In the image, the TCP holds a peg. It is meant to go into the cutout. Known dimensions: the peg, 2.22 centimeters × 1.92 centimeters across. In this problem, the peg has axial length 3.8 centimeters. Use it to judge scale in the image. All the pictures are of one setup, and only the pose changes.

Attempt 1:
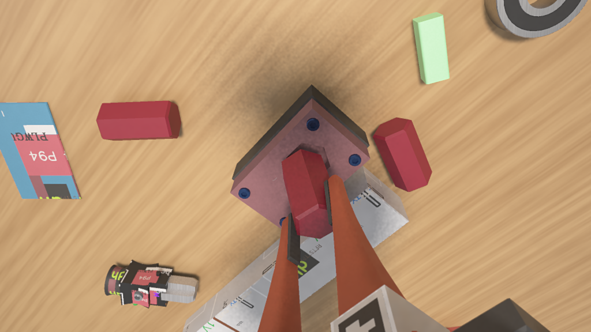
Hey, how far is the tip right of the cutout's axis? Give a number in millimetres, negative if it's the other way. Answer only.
-3.4
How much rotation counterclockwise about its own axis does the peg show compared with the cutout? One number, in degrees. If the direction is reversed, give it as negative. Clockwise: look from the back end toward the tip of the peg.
-14
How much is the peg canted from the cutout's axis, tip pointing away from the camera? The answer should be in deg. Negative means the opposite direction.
-11
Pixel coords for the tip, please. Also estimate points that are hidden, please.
[301, 165]
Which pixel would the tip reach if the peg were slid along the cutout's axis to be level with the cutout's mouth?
[301, 160]
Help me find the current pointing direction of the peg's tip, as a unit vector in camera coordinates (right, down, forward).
[-0.19, -0.63, 0.75]

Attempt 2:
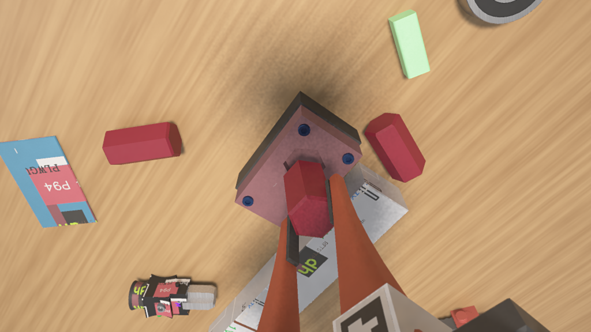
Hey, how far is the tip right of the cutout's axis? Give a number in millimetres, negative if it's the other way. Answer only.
0.0
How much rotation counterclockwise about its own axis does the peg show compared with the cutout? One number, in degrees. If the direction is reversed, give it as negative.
-6
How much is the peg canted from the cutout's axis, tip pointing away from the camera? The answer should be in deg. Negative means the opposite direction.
6
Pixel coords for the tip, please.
[305, 178]
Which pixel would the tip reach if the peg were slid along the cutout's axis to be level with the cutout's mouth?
[304, 165]
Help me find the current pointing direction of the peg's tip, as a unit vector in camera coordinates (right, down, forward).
[-0.08, -0.40, 0.91]

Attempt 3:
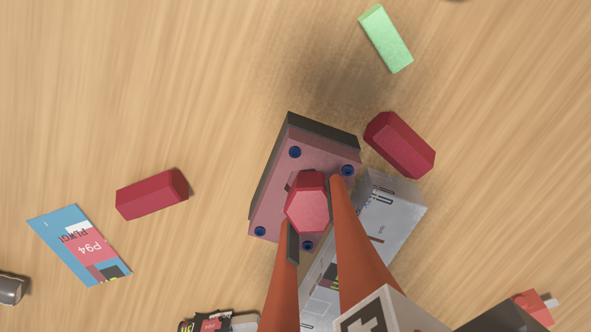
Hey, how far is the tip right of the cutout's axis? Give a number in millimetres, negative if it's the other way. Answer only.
2.4
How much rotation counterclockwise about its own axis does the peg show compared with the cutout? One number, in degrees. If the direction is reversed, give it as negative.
-5
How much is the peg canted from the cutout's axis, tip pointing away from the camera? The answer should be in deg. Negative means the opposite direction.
20
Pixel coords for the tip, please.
[310, 189]
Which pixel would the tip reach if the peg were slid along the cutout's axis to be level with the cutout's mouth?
[310, 185]
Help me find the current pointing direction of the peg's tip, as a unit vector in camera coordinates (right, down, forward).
[0.04, -0.16, 0.99]

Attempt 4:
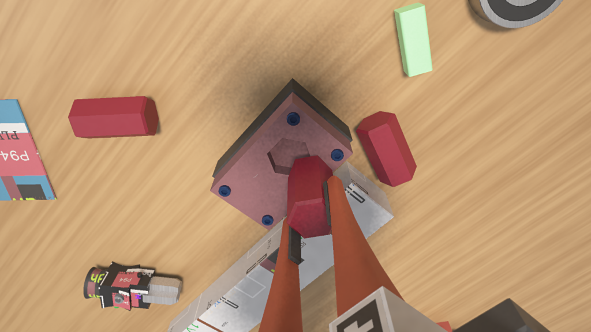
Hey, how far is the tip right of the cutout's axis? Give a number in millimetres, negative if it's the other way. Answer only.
9.7
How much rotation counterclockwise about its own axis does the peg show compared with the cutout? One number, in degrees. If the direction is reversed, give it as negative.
23
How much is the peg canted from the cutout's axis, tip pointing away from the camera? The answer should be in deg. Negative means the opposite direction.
0
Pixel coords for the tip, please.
[309, 172]
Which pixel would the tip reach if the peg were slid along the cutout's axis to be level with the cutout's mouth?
[309, 171]
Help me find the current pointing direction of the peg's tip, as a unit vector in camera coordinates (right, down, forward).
[0.00, -0.49, 0.87]

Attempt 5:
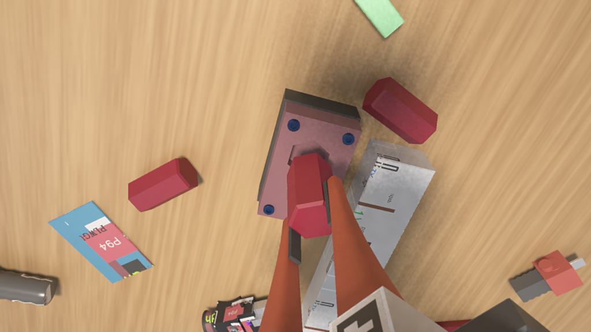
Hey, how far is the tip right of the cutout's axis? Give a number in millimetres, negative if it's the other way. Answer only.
-0.1
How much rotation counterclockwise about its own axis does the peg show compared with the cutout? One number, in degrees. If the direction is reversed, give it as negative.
-3
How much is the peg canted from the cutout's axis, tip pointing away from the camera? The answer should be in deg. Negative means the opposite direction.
-4
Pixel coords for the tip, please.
[308, 169]
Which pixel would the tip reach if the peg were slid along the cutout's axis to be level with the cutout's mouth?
[308, 159]
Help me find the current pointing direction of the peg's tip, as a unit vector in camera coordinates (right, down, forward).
[-0.03, -0.55, 0.83]

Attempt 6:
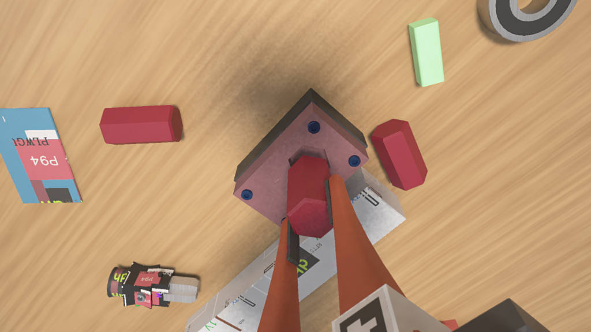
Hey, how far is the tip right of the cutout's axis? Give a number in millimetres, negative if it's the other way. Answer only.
0.0
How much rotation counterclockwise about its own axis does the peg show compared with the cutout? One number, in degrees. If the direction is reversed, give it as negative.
0
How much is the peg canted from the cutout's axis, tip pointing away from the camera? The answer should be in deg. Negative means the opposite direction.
0
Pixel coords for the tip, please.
[310, 172]
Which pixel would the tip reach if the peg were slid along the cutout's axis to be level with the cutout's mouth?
[309, 163]
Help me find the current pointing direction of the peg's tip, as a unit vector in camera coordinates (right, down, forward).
[0.00, -0.49, 0.87]

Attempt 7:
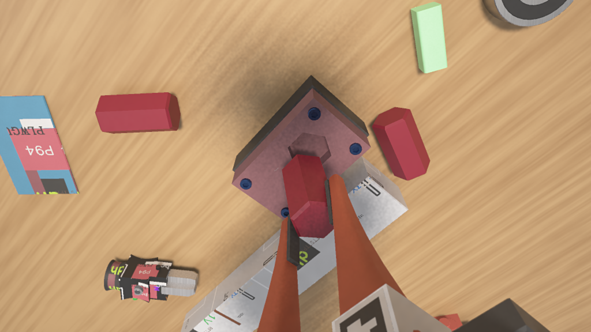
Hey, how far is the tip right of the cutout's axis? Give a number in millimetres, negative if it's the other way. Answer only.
-3.6
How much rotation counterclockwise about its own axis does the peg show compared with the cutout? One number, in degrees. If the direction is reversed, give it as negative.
0
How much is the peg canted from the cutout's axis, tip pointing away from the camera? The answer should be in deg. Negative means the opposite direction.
-4
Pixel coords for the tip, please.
[303, 170]
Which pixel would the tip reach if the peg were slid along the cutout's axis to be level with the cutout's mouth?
[303, 162]
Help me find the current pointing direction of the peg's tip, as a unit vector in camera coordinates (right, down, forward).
[-0.13, -0.54, 0.83]

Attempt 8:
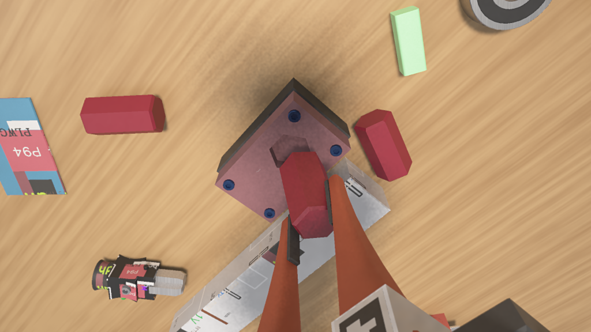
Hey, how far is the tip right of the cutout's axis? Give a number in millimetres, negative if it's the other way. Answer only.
5.2
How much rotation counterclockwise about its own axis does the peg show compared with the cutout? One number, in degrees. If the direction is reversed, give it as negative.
7
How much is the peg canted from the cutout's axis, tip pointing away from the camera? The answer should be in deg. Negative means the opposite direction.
-10
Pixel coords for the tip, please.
[301, 166]
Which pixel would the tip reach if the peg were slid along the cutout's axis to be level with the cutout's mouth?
[301, 155]
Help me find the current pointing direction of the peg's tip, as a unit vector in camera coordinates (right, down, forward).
[-0.18, -0.63, 0.76]
